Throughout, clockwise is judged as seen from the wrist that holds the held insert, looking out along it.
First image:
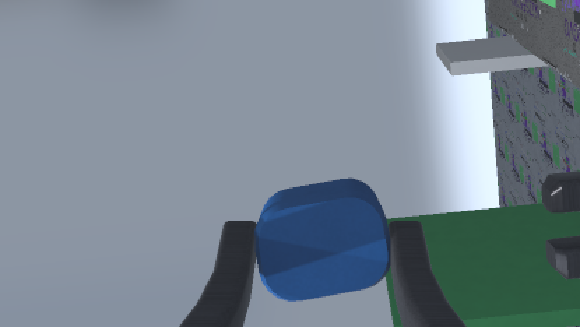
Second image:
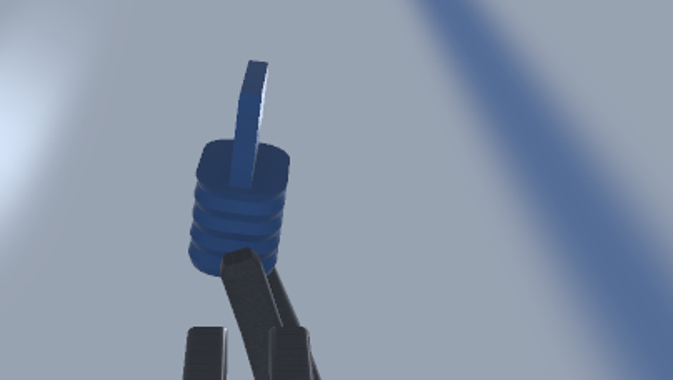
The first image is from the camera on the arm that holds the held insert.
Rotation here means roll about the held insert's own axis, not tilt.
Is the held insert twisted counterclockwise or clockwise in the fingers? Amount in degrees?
10° counterclockwise
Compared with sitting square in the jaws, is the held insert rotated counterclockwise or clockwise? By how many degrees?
10° counterclockwise
